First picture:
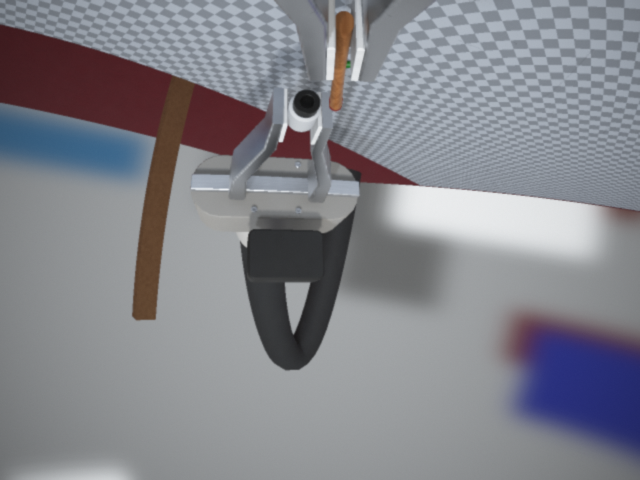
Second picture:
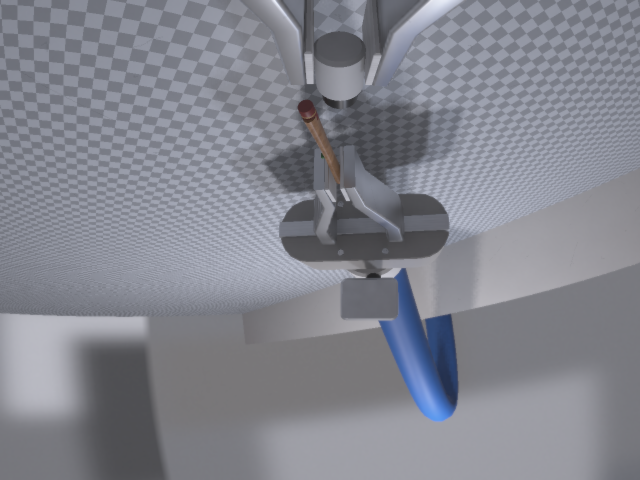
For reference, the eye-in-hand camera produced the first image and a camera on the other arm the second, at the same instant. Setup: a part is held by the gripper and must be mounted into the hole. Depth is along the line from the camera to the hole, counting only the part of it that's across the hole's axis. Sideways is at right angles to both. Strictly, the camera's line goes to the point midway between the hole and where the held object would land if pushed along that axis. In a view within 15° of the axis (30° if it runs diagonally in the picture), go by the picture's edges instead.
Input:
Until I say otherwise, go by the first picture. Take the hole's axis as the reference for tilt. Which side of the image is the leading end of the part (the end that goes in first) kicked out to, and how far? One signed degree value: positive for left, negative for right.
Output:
-10°
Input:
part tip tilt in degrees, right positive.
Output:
10
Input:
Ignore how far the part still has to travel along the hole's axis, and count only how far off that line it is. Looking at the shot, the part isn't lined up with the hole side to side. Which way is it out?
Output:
Right
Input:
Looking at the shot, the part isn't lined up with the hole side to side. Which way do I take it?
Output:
Left
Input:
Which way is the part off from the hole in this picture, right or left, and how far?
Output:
Right, 11.8 mm
